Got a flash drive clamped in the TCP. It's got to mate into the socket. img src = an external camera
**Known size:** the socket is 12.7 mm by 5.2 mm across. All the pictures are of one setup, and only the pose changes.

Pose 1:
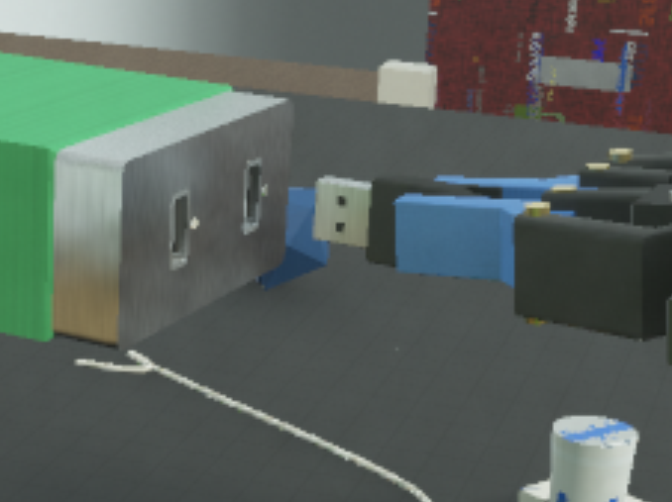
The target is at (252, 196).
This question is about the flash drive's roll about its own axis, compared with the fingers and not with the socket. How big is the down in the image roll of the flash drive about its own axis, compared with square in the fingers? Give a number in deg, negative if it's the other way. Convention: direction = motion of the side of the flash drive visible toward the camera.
0
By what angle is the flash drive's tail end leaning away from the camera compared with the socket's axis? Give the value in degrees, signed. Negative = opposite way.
0
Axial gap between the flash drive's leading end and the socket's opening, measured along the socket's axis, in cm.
1.47 cm

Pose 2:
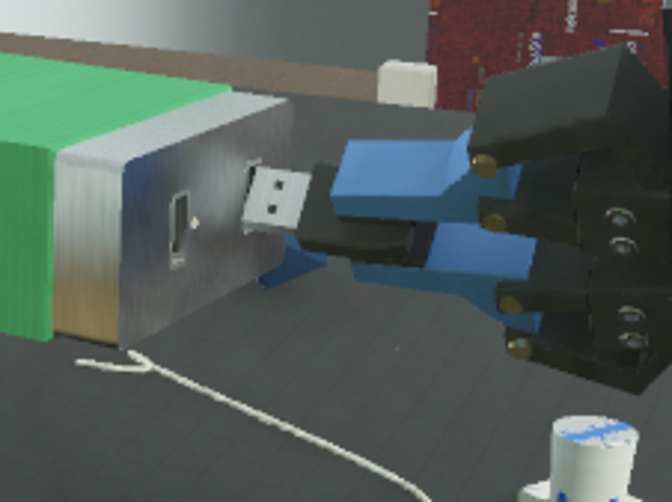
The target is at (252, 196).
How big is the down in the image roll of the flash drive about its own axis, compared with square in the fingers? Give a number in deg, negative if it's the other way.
15
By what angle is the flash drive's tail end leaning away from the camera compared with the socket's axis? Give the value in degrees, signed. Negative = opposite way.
5
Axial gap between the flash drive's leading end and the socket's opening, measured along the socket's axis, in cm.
0.10 cm

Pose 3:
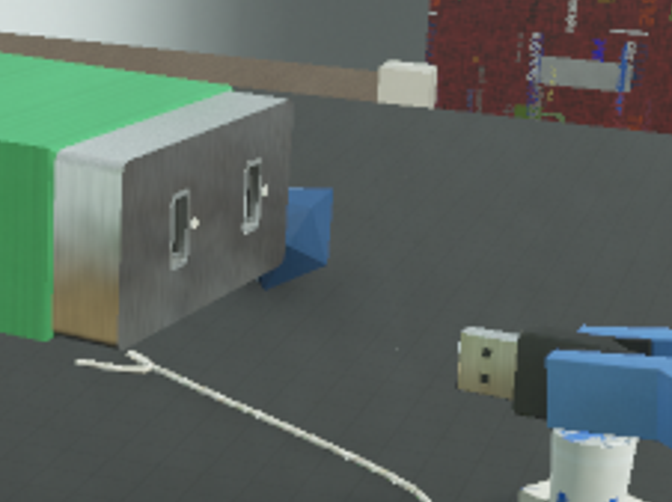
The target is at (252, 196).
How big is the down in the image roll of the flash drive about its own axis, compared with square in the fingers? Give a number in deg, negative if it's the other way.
0
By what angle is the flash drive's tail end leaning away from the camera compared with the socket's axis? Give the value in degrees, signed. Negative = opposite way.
-1
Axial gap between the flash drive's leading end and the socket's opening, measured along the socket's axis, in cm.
4.68 cm

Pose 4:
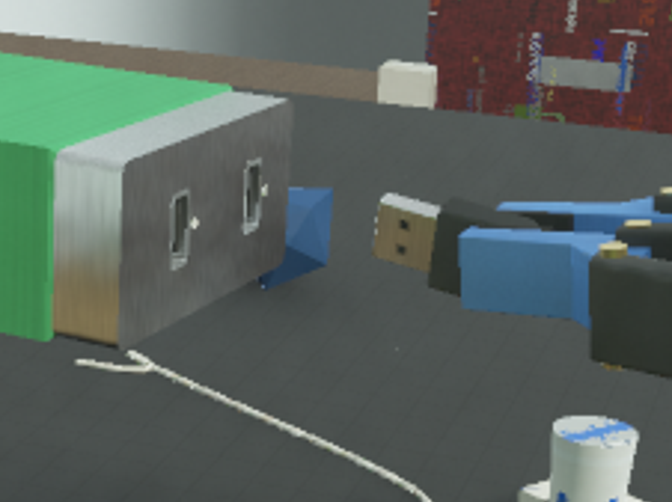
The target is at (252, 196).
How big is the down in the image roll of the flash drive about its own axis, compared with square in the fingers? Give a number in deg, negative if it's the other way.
10
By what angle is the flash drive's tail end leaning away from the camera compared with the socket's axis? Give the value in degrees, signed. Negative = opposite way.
4
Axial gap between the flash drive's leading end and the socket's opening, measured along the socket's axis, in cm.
3.19 cm

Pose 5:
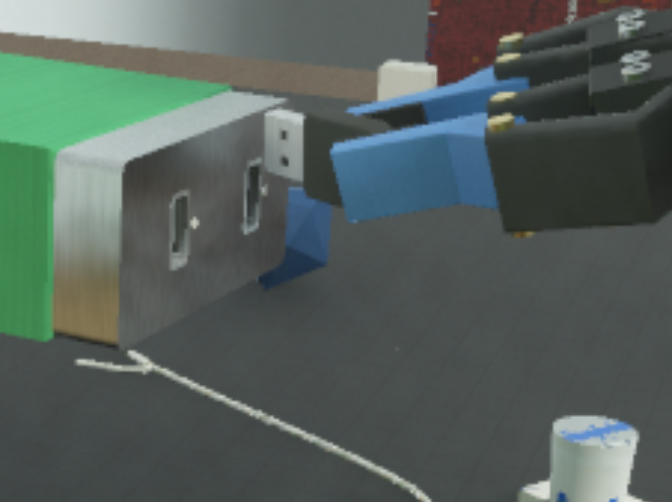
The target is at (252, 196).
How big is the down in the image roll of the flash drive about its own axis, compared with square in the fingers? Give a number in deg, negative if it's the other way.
0
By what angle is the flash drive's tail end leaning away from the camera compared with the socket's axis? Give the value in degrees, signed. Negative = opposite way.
-19
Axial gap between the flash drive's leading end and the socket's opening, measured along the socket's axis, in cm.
0.35 cm
